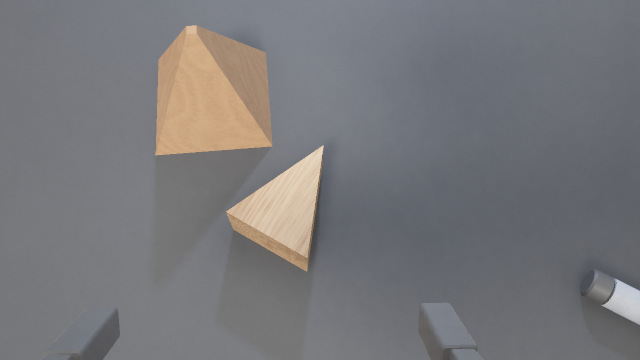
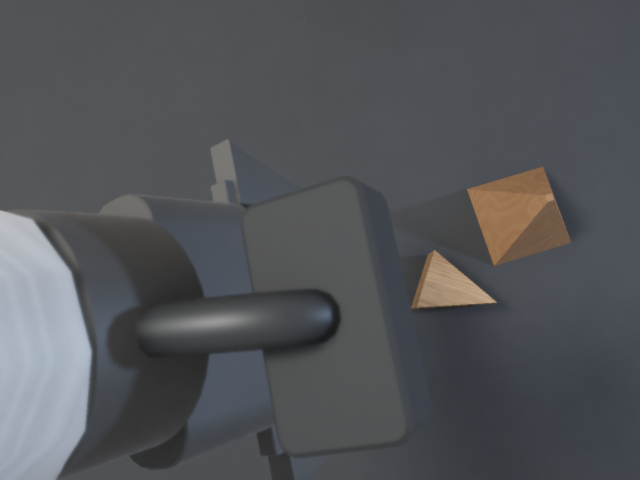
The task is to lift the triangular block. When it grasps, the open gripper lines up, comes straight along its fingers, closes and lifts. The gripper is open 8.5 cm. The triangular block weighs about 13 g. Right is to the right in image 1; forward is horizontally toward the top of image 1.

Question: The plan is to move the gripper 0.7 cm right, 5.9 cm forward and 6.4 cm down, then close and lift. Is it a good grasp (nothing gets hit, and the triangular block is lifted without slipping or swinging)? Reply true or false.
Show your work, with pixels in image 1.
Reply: Open fingertips: [204, 207] and [394, 206]
Their height above the table: 1.0 cm
Way in: clear.
The fingers overlap it by 2.0 cm from their tips.
Width at the pads: 3.6 cm
Once gripped, the pads press on it head-on.
Weight: about 13 g
Center of mass: [287, 212]
The pads can hold that.
Answer: true

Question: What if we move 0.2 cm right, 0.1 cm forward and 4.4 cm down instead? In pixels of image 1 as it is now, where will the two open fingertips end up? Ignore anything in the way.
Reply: [167, 334] and [400, 331]
